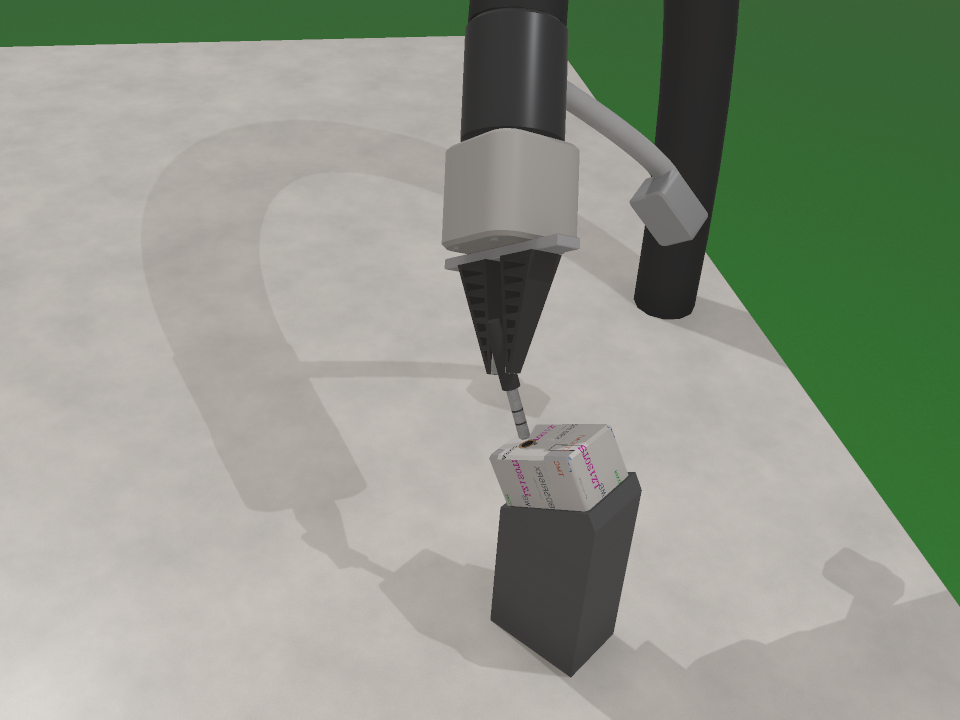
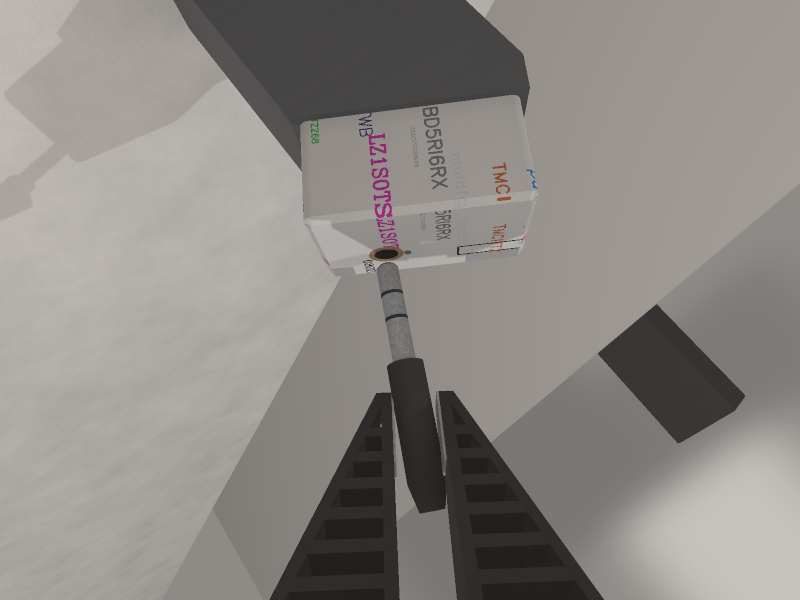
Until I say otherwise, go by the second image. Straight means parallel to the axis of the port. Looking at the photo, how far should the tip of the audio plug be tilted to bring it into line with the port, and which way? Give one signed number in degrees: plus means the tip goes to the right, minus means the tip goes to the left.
5°
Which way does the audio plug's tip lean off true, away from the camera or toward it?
Away
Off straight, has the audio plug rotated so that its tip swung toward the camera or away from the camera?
Away from the camera
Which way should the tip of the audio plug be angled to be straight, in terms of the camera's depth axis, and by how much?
Toward the camera, 3°
